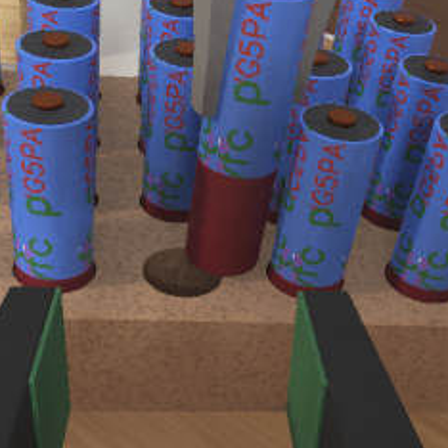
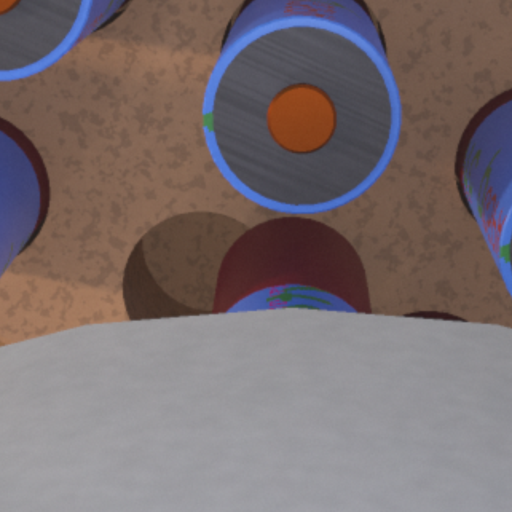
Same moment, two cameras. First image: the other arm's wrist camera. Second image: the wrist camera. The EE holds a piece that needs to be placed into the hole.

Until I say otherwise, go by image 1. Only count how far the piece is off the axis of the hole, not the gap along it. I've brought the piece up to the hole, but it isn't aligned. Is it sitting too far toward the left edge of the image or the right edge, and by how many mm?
The right edge, 8.9 mm

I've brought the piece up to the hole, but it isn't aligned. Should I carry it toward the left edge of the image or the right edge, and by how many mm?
The left edge, 8.9 mm

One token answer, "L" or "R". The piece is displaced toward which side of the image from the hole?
R

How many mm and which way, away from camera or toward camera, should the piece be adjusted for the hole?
6.5 mm toward the camera.

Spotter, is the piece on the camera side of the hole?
No

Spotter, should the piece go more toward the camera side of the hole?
Yes

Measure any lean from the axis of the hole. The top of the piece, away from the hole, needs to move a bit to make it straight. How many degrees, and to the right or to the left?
2° to the left
